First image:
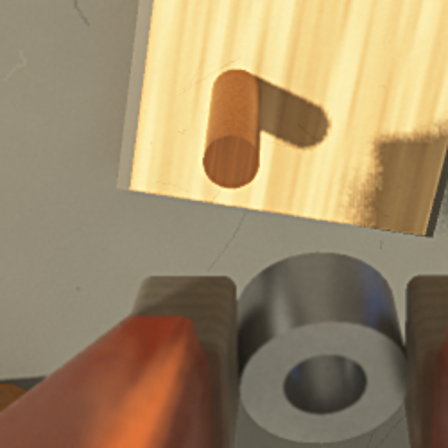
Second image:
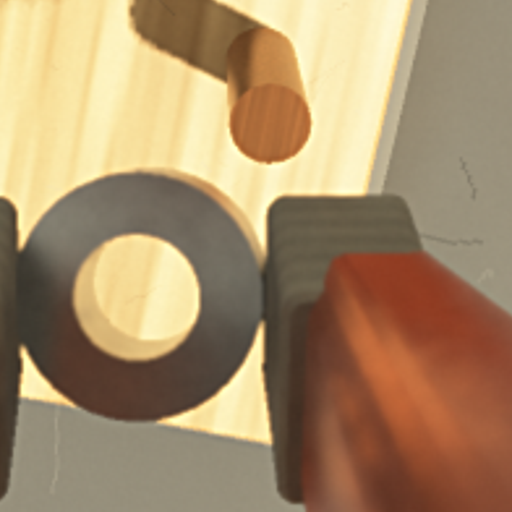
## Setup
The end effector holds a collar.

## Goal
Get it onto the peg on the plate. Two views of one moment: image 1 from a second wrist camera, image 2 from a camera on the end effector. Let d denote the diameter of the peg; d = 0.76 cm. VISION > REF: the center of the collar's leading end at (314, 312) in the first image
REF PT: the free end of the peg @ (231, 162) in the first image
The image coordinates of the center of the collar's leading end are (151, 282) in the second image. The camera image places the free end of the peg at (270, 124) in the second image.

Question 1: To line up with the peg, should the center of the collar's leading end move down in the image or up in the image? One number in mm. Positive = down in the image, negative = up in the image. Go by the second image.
-1.1
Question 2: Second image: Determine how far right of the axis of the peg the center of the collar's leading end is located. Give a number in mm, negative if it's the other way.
-9.9
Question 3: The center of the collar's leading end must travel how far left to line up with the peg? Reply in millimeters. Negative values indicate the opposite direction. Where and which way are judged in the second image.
-9.9
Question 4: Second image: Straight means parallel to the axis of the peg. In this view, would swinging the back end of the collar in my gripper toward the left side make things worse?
Yes
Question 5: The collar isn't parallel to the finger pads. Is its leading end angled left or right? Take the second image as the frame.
right
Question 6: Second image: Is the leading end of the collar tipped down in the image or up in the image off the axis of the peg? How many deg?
down, 13°
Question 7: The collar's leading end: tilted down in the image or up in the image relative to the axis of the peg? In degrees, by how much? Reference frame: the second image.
down, 13°
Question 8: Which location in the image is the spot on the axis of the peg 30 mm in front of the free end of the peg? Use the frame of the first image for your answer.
(223, 263)
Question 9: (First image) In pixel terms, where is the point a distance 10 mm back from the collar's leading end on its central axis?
(324, 381)
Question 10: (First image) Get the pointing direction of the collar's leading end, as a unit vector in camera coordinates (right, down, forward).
[-0.07, -0.67, 0.74]
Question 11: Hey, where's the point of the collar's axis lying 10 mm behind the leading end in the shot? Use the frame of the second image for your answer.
(137, 296)
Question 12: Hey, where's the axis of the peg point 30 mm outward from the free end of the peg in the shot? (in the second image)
(283, 215)
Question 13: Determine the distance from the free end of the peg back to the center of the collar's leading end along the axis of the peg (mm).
43.7 mm
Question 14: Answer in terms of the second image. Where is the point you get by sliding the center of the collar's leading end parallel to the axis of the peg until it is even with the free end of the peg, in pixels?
(163, 134)
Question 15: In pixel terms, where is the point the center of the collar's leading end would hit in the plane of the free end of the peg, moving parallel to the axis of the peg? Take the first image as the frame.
(305, 154)
